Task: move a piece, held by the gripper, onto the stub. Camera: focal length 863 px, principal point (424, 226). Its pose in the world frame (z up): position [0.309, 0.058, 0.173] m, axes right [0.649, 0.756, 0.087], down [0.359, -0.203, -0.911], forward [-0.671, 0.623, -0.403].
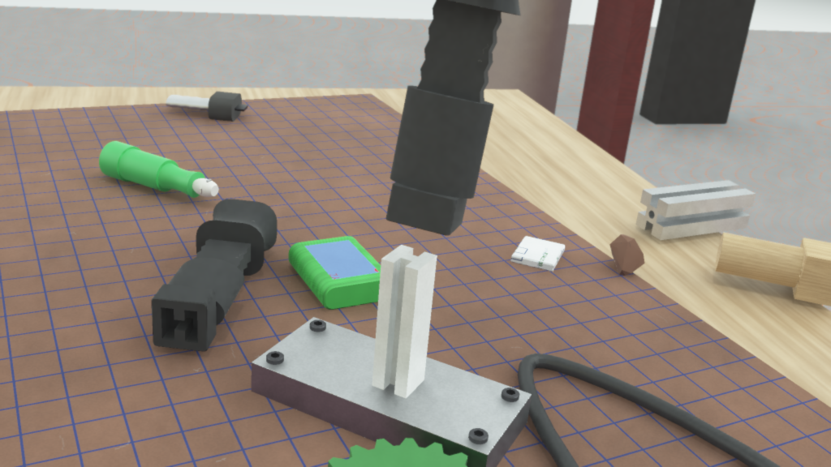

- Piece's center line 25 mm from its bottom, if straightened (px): (432, 142)
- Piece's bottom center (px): (424, 221)

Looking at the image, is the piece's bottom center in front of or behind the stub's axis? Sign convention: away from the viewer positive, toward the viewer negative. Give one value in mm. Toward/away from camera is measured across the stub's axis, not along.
-0.9

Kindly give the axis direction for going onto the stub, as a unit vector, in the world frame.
[0.00, 0.00, -1.00]
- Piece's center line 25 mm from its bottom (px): (441, 140)

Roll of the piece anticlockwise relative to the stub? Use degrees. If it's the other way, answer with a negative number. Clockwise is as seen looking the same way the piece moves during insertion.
+12

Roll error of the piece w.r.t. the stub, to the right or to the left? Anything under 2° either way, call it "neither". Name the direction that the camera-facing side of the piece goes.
Right
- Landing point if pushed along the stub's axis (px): (421, 259)

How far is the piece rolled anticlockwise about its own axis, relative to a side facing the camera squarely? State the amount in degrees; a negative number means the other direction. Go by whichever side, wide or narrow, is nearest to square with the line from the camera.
-11

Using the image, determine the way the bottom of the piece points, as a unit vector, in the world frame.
[0.05, -0.19, -0.98]

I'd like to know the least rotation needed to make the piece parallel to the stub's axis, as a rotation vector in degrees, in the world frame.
[11, 3, 0]
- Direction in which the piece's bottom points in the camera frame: [-0.20, 0.95, 0.24]
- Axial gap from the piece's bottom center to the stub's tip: 12.5 mm

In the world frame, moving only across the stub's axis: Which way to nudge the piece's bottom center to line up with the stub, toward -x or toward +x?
-x

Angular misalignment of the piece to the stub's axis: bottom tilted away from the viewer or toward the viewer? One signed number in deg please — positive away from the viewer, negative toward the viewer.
-10

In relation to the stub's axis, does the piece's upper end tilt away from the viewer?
Yes

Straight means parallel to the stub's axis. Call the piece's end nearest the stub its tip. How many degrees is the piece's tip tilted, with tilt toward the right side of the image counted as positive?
-6°

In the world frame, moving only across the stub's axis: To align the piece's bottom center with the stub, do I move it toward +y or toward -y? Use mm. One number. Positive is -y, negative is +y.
+2.0
